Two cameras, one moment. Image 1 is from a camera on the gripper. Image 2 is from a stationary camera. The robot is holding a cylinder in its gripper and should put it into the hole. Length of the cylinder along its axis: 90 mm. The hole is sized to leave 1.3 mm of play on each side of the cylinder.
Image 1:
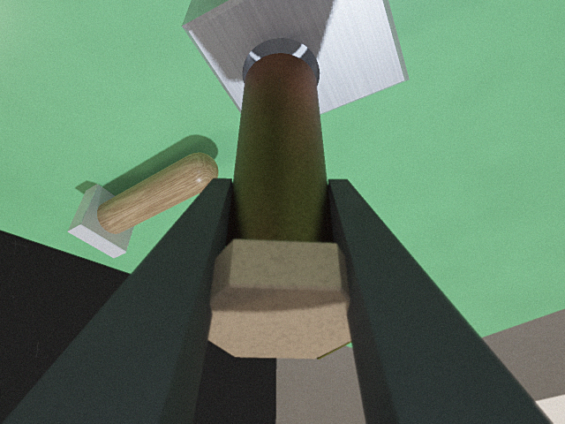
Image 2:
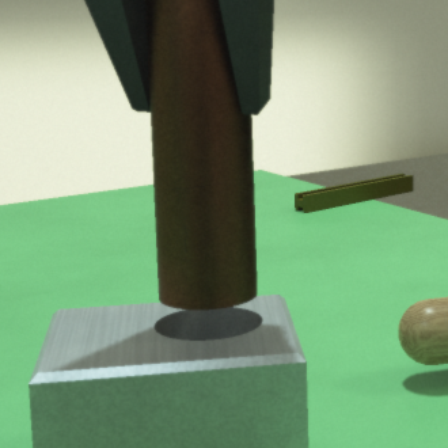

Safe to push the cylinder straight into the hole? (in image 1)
Yes. It's lined up and straight, so guide it straight in.
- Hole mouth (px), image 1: (281, 76)
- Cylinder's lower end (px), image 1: (280, 87)
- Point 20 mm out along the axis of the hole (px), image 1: (281, 108)
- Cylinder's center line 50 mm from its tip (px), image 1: (280, 189)
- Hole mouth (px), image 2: (208, 322)
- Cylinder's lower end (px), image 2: (208, 295)
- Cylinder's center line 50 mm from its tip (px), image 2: (201, 108)
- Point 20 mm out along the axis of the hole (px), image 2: (206, 249)
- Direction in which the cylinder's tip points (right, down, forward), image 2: [0.01, 0.99, 0.15]
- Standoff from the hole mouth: 7.5 mm
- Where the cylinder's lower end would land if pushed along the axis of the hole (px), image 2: (209, 322)
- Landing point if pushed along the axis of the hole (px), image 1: (280, 76)
